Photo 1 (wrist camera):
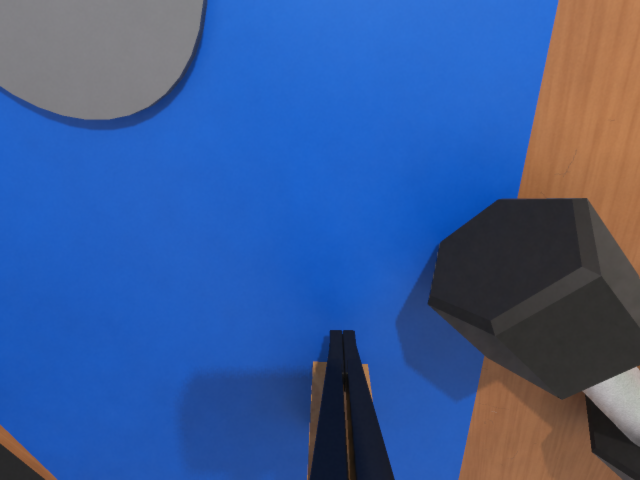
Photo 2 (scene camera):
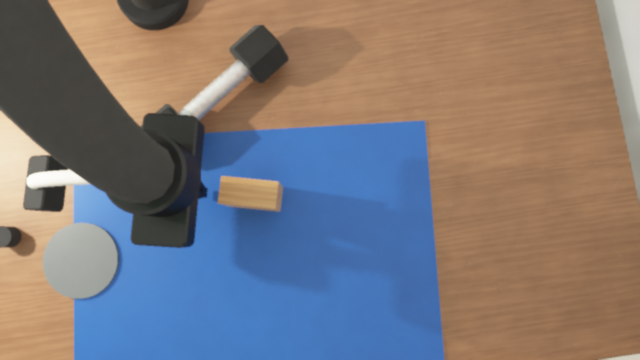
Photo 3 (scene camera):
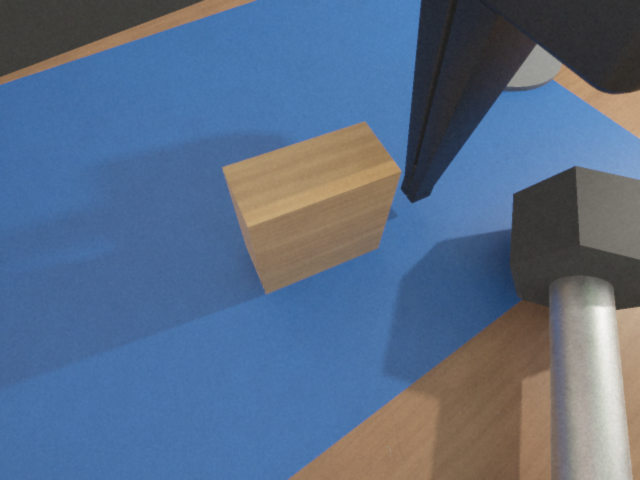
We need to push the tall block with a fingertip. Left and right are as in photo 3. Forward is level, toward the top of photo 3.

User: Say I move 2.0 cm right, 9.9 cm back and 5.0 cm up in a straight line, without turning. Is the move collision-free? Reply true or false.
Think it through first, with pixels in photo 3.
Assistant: Path of the gripper's tip: [414, 192] to [551, 343]
Height above the table: 1.2 cm to 6.2 cm
Nothing is in the way.
Answer: true
